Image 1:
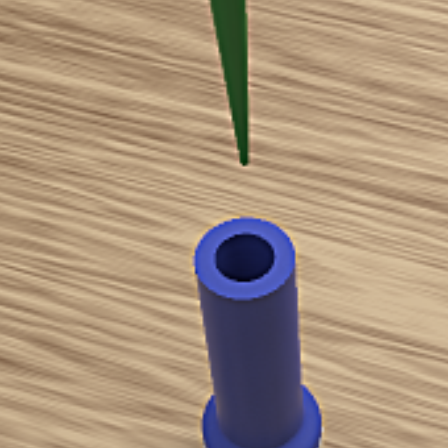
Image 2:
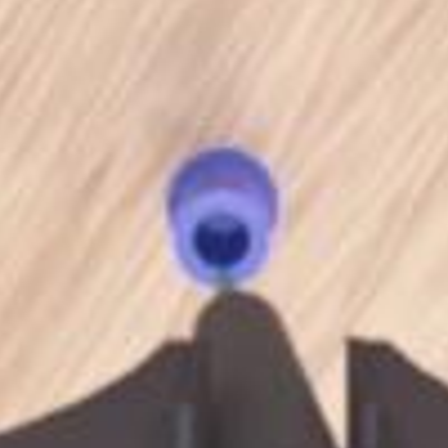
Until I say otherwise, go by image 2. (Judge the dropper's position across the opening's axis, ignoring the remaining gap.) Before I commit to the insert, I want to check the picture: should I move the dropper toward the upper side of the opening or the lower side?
Move it toward the upper side in the picture.

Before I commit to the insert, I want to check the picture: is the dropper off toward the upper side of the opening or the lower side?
It's off toward the lower side in the picture.

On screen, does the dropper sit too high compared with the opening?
No

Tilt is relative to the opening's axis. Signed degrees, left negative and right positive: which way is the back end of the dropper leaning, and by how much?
+3°
